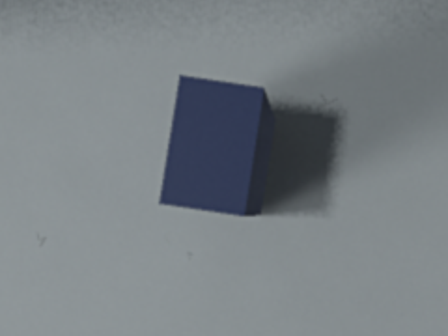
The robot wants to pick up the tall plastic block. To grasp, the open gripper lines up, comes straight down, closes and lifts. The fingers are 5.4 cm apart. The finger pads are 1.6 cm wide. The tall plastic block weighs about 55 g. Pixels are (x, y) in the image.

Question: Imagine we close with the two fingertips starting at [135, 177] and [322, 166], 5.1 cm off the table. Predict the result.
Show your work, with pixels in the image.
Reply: Way in: clear.
The fingers overlap it by 3.1 cm from their tips.
Width at the pads: 2.4 cm
Once gripped, the pads press on it head-on.
Weight: about 55 g
Center of mass: [226, 155], 0.6 cm horizontally from the middle of where it's gripped
The pads can hold that.
Answer: It's held firmly, and lifts cleanly.
